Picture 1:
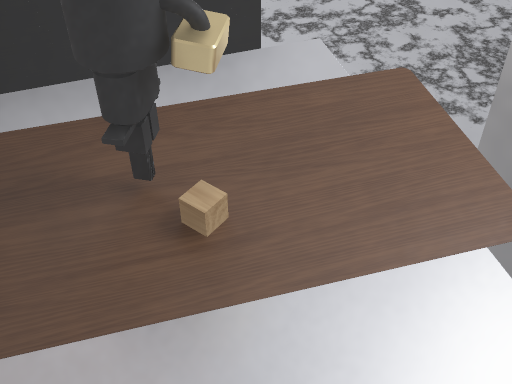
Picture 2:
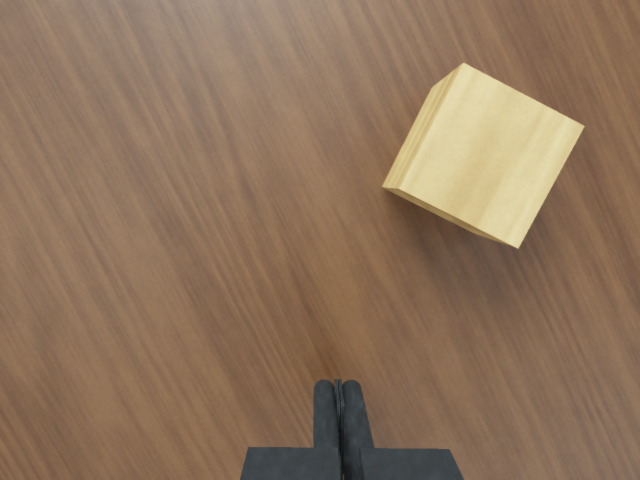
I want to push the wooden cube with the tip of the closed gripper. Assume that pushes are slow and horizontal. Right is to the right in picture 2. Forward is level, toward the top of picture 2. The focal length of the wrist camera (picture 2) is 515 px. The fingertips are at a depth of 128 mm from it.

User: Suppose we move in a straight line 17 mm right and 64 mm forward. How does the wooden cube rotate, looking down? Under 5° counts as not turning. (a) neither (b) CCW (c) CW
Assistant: c

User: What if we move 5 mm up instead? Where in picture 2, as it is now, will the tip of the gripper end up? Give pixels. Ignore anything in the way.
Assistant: (337, 423)
